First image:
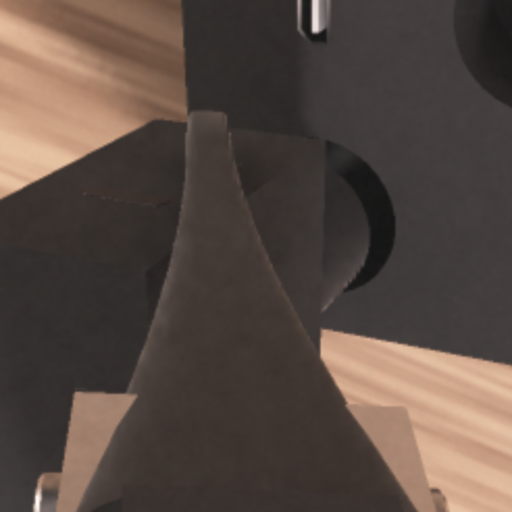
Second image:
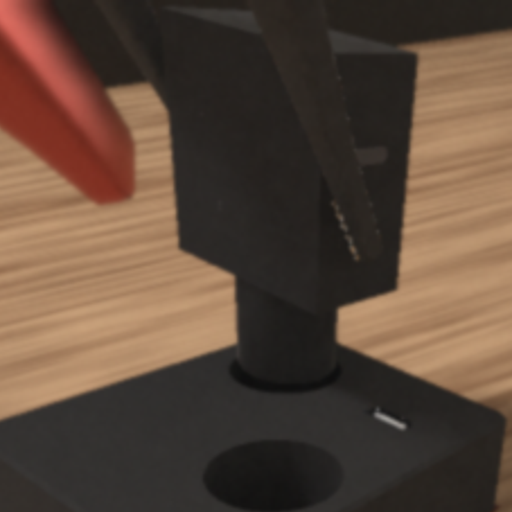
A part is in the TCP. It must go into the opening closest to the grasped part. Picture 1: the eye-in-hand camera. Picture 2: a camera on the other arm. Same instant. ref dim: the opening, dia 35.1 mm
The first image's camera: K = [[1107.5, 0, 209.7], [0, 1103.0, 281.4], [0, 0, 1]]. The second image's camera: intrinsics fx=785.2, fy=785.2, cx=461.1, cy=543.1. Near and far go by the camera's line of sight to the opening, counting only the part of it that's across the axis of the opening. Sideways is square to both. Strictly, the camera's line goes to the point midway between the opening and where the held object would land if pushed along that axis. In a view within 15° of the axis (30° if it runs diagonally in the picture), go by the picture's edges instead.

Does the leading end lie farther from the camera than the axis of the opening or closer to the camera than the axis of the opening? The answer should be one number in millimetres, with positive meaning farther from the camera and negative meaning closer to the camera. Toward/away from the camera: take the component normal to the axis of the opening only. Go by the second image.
3.0
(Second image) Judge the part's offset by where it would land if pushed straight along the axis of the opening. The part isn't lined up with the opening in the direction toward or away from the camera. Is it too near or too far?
Too far
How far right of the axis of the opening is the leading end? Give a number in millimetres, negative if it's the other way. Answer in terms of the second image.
0.5
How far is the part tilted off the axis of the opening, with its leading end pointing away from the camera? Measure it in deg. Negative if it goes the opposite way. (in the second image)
1
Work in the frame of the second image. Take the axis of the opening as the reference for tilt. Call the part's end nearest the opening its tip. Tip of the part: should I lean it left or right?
Right.
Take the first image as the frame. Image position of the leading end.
[301, 226]
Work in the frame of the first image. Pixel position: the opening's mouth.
[313, 217]
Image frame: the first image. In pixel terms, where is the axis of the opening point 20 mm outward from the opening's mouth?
[275, 256]
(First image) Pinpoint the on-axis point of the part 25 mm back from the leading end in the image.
[250, 270]
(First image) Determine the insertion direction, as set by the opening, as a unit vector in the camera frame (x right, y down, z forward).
[0.44, -0.42, 0.79]
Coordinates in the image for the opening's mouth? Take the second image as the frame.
[286, 369]
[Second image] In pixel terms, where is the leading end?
[287, 362]
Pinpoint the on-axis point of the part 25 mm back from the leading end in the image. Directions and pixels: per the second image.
[287, 285]
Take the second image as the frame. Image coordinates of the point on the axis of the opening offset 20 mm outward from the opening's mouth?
[283, 307]
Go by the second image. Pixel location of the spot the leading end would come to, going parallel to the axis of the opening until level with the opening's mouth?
[287, 365]
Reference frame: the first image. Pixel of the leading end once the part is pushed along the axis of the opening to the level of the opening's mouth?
[303, 224]
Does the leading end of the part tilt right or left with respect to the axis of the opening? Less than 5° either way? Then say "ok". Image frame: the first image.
ok
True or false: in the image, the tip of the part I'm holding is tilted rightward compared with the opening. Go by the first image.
True
